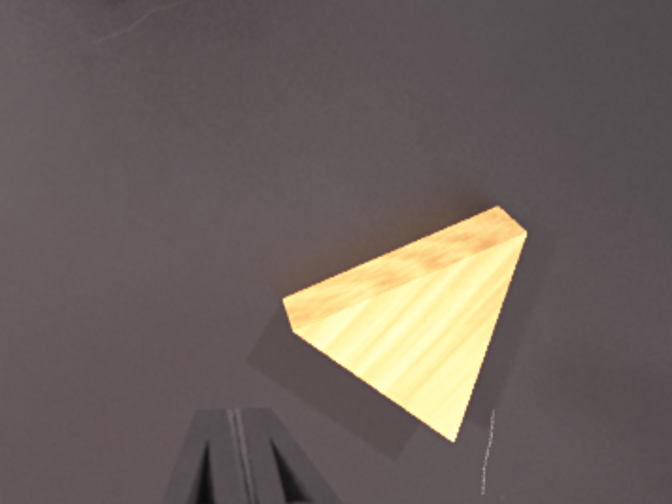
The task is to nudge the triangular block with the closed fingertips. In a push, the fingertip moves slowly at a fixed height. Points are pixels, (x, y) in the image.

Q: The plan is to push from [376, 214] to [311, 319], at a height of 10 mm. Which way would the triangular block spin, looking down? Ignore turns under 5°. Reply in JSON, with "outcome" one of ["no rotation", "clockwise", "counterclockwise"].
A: {"outcome": "counterclockwise"}
